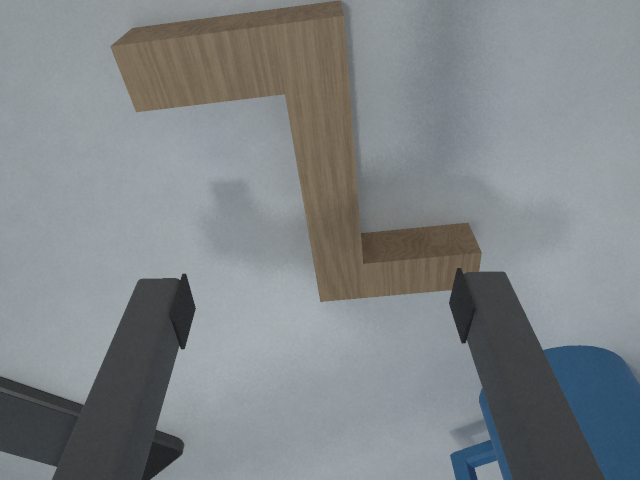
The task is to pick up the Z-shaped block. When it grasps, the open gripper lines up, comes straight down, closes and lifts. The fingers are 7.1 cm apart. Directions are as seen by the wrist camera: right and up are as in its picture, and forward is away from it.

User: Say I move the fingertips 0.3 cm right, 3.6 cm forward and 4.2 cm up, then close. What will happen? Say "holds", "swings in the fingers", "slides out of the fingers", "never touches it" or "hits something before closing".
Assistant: holds
